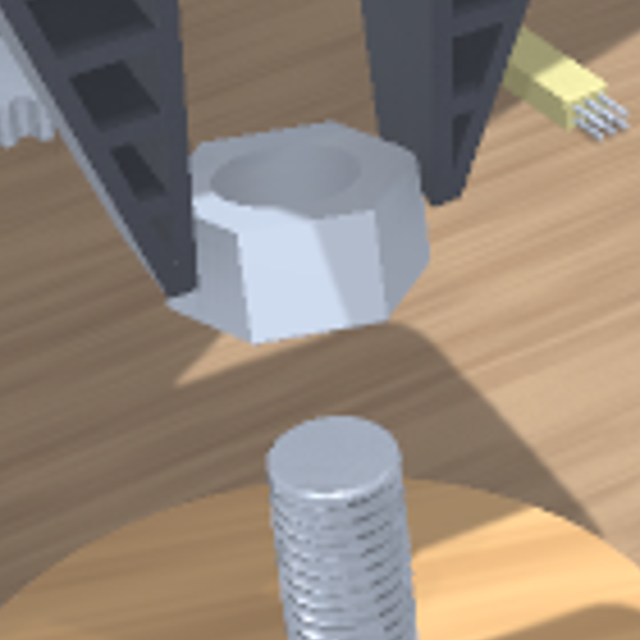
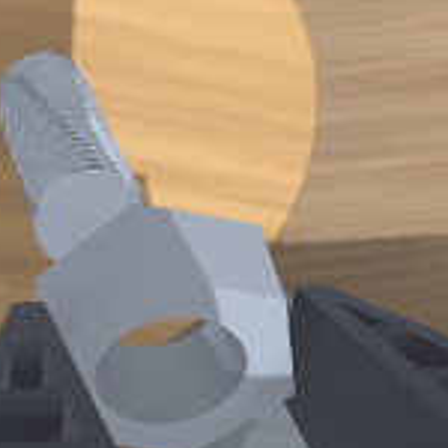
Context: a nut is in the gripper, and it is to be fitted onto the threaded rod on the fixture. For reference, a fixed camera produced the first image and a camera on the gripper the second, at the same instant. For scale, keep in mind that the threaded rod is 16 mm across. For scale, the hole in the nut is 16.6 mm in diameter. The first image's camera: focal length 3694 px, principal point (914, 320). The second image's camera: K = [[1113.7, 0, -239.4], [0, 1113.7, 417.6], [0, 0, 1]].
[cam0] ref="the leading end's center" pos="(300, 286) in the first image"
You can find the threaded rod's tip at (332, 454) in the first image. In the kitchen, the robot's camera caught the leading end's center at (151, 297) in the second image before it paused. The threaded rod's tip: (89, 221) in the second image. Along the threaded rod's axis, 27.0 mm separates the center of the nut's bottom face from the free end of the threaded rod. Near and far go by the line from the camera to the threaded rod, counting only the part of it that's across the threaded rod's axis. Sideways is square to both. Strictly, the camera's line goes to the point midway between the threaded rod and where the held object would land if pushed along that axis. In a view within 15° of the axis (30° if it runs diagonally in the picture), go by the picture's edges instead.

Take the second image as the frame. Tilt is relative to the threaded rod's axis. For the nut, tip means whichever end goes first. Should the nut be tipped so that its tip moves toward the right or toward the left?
Its tip should move toward the left.
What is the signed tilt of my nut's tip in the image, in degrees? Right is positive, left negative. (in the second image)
6.2°
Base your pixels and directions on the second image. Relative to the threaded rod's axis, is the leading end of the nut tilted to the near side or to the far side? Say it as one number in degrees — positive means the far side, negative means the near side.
-7.7
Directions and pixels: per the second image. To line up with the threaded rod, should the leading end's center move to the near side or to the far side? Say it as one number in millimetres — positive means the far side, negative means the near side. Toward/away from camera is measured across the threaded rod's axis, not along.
1.5
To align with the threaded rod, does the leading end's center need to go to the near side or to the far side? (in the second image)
Far side
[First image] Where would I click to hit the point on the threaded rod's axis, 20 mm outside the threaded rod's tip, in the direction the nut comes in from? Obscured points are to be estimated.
(317, 316)
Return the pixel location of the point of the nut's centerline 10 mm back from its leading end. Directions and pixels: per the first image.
(290, 205)
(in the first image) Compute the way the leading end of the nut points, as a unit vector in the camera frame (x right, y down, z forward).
[0.04, 0.89, 0.45]
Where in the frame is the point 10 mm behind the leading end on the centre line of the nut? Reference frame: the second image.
(164, 352)
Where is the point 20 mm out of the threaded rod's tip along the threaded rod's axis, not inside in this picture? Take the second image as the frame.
(116, 290)
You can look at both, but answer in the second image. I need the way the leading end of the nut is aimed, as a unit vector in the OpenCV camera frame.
[0.09, -0.72, 0.69]
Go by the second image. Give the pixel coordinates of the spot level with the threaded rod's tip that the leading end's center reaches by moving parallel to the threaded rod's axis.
(110, 202)
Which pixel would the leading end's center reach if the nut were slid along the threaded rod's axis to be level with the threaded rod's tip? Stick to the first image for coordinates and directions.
(321, 474)
